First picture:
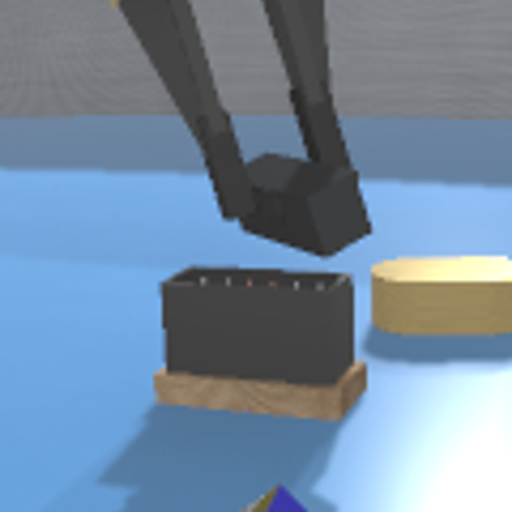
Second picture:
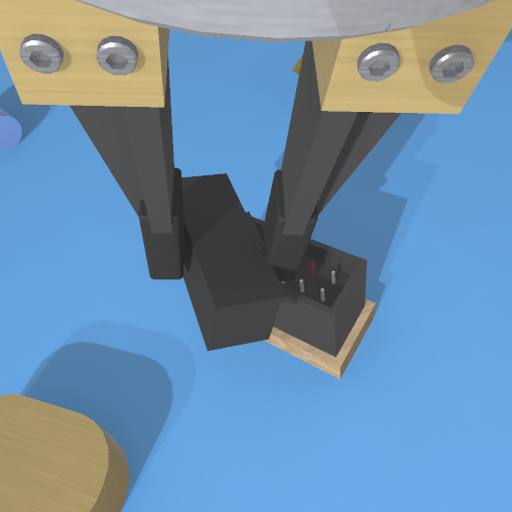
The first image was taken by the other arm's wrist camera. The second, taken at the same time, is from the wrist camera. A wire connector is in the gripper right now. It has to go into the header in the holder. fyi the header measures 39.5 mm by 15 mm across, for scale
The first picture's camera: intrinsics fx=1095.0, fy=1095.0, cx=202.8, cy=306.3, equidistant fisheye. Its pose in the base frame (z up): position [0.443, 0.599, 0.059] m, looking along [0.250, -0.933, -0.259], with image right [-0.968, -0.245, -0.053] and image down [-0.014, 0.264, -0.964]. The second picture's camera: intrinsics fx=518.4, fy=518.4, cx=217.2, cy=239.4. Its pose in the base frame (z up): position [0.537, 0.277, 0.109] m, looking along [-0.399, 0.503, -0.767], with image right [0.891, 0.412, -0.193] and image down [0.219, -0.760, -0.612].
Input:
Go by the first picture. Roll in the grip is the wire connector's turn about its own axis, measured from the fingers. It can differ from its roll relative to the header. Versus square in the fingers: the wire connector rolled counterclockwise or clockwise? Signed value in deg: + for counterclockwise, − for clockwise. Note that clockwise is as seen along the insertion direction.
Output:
16
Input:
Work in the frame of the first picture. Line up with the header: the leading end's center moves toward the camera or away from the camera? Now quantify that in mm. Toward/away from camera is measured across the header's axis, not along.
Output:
toward, 14.2 mm
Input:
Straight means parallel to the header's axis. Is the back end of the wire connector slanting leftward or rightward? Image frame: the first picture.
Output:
It slants leftward.
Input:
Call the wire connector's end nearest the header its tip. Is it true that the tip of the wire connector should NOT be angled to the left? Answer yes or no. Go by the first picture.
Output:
no
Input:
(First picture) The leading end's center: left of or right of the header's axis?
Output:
right
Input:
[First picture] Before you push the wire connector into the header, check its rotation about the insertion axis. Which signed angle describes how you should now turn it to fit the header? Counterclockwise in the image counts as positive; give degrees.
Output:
+39°
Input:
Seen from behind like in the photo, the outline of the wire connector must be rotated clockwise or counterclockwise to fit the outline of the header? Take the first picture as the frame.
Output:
counterclockwise
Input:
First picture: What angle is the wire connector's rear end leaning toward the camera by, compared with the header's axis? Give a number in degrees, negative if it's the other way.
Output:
11
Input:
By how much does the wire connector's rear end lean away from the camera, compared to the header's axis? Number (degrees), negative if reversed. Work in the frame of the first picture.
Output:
-11
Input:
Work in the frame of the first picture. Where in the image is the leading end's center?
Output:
x=305, y=232
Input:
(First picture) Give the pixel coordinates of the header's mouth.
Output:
x=256, y=277
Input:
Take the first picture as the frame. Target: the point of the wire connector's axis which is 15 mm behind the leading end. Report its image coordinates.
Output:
x=287, y=178
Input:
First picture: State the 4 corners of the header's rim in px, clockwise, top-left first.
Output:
x=168, y=281, x=194, y=267, x=344, y=274, x=325, y=289
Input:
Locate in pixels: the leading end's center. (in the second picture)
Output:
x=213, y=279
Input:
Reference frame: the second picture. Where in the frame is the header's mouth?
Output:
x=276, y=256
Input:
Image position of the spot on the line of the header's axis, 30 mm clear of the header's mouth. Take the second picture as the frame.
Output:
x=262, y=176
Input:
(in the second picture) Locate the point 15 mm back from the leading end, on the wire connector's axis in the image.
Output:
x=221, y=236
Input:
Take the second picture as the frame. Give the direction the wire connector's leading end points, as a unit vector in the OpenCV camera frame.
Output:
[-0.12, 0.70, 0.70]
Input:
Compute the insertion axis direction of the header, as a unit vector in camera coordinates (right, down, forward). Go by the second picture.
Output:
[0.19, 0.61, 0.77]
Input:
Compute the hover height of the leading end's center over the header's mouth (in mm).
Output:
7.8 mm
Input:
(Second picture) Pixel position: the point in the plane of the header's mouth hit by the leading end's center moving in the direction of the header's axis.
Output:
x=219, y=296
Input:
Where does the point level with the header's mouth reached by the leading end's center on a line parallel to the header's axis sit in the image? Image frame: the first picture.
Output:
x=306, y=262
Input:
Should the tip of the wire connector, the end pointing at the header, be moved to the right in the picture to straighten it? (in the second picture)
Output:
Yes
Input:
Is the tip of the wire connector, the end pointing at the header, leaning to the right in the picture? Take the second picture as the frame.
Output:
No
